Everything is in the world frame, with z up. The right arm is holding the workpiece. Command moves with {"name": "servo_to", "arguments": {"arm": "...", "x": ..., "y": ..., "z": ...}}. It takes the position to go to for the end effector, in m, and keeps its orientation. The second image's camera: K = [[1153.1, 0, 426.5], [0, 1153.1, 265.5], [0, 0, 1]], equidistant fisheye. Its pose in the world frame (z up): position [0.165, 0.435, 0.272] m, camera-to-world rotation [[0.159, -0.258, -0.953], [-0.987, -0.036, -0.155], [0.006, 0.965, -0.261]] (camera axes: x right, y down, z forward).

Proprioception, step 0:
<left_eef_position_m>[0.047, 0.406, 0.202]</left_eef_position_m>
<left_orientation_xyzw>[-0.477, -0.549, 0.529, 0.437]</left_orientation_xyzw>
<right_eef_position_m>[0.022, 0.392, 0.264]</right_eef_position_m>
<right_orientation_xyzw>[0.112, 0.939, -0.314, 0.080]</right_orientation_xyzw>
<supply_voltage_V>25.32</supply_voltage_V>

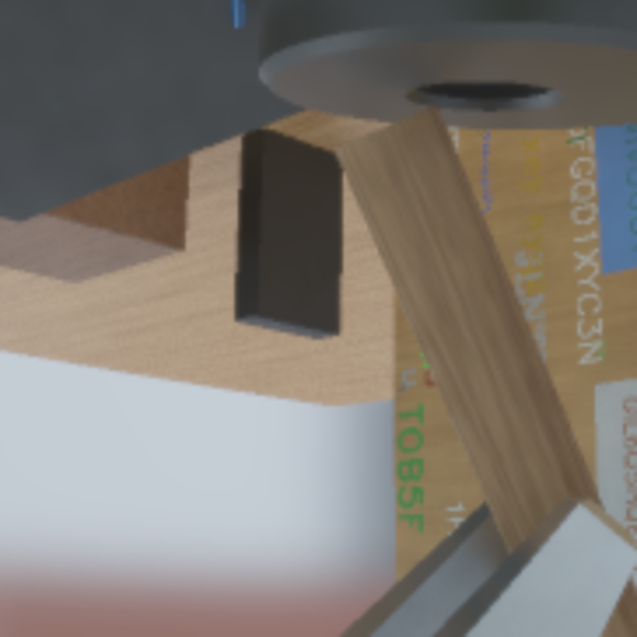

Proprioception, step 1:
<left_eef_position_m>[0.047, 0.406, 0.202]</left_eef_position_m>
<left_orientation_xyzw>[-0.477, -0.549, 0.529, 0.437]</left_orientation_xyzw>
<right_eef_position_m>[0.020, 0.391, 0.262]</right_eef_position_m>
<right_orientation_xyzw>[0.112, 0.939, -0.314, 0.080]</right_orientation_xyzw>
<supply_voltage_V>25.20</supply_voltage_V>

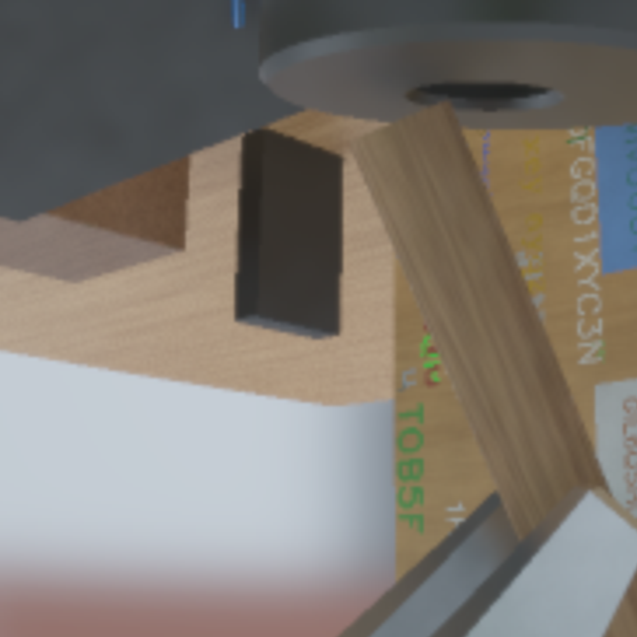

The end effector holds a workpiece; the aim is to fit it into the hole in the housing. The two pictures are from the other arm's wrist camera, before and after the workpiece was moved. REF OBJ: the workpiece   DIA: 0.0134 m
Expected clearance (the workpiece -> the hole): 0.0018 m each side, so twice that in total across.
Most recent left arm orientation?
[-0.477, -0.549, 0.529, 0.437]
